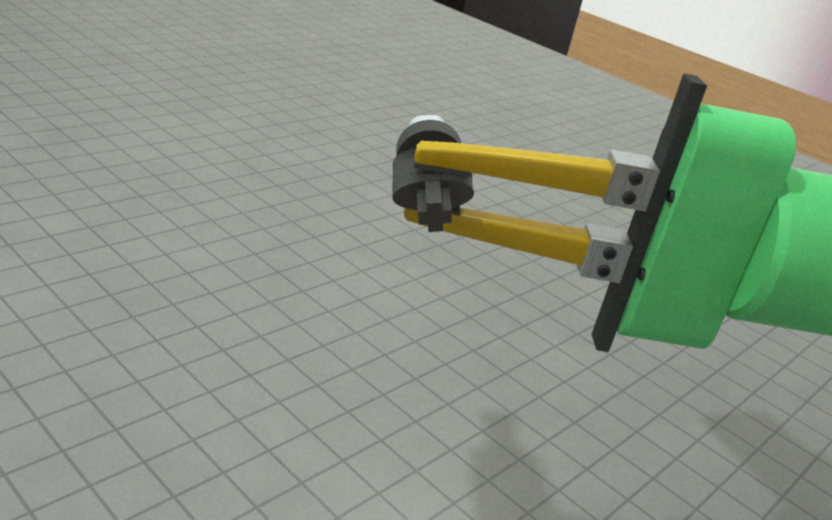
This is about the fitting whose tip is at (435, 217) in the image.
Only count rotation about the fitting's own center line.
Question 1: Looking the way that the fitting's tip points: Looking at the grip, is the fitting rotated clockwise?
Yes
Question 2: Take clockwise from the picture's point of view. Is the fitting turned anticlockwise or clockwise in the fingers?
Anticlockwise
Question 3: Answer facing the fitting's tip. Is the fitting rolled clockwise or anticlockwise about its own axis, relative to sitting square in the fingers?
Anticlockwise
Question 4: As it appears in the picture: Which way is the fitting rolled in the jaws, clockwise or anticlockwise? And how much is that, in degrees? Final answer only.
14 deg anticlockwise
